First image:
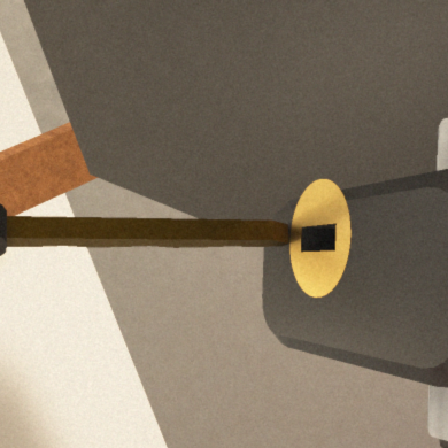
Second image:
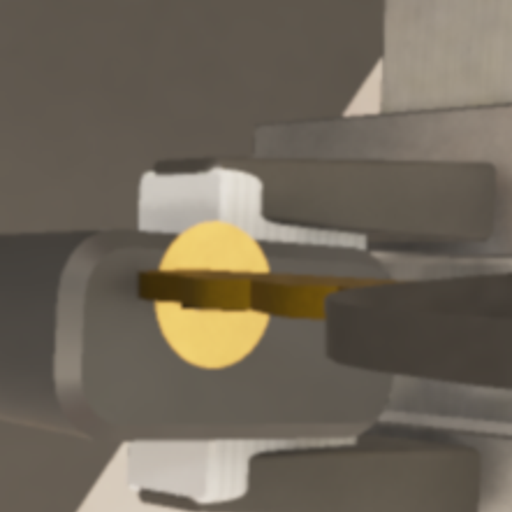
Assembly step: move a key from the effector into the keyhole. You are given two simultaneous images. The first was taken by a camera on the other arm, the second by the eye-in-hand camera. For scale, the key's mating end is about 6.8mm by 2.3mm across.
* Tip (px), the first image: [284, 235]
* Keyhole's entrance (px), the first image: [318, 238]
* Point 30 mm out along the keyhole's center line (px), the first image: [39, 224]
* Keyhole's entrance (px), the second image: [214, 294]
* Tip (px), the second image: [148, 284]
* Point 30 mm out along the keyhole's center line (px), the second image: [491, 303]
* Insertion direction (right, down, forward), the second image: [-0.47, -0.04, 0.88]
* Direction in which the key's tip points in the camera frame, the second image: [-0.43, -0.07, 0.90]
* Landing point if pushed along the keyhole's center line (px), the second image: [146, 284]
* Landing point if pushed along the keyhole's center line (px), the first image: [286, 235]
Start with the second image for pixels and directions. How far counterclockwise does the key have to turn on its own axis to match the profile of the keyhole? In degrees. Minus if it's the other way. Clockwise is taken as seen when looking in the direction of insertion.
-7
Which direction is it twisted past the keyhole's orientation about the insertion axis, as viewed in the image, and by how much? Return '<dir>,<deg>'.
counterclockwise,7
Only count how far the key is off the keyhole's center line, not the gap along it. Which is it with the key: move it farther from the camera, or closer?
Move it farther from the camera, 7.3 mm.
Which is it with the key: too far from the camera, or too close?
Too close to the camera, 7.3 mm.
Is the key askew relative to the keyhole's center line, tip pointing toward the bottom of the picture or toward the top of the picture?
Up
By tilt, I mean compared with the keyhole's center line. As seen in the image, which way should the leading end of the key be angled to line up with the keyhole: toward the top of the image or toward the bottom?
bottom
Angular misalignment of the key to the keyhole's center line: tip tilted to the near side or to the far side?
Far side
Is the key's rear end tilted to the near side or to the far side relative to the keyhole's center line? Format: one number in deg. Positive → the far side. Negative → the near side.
-3
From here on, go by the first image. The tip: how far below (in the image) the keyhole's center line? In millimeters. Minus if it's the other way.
-0.1
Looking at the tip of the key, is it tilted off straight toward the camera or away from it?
Toward
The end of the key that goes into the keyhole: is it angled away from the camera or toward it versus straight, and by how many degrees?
Toward the camera, 2°
